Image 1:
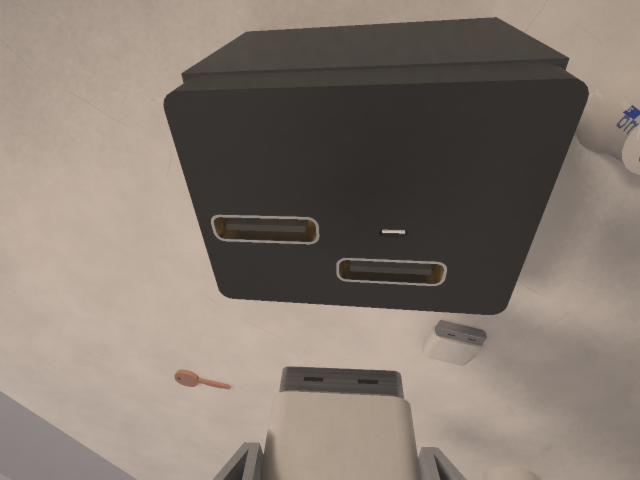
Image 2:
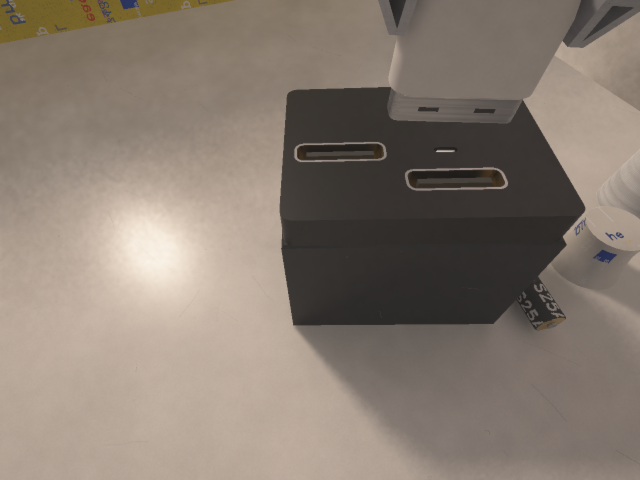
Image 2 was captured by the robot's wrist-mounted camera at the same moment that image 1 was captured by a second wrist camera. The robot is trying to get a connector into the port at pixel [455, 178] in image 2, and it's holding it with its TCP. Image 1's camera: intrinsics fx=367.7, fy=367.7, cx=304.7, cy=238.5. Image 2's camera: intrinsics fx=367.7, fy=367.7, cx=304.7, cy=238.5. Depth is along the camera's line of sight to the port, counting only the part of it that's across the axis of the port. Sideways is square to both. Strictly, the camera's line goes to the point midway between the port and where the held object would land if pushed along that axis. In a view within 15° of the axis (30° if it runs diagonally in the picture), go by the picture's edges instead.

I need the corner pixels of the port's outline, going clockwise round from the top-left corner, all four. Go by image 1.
(338, 259), (445, 264), (440, 284), (339, 279)

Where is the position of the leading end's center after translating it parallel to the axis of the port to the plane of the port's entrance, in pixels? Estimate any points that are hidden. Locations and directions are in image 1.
(347, 289)

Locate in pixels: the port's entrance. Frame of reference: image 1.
(389, 272)

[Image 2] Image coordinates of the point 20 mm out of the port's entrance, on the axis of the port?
(475, 130)

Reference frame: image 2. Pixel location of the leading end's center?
(448, 113)

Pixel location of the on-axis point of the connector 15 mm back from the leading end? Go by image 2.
(470, 56)

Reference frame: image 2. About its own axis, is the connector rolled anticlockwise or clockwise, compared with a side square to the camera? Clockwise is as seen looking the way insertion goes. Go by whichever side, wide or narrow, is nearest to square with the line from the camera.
anticlockwise

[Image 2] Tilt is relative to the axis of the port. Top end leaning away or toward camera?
away

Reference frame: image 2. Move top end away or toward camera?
toward

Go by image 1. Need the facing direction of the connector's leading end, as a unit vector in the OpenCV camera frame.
[0.09, -0.61, 0.79]

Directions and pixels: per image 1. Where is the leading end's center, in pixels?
(340, 376)

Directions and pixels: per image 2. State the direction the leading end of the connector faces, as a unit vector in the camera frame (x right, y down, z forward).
[-0.02, 0.59, 0.80]

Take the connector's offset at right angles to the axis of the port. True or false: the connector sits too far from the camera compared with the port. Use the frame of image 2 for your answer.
False

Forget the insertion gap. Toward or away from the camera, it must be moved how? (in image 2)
Away from the camera

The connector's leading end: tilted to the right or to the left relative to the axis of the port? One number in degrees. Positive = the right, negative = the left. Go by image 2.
-3.0

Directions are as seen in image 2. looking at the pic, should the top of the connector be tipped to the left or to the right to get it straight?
left

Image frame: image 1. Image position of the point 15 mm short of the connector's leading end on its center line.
(339, 433)

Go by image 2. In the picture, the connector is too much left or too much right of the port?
Too much left

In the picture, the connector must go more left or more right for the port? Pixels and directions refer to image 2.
More right

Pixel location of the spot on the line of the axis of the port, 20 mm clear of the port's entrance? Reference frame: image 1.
(392, 321)

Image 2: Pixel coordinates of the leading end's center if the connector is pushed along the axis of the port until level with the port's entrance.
(420, 198)

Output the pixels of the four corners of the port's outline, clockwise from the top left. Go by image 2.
(406, 171), (499, 169), (507, 186), (410, 188)

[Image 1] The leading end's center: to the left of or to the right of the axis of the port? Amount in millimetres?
13.5 mm left

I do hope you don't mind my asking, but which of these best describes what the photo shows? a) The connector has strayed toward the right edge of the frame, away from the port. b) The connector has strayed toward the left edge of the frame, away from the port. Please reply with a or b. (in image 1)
b
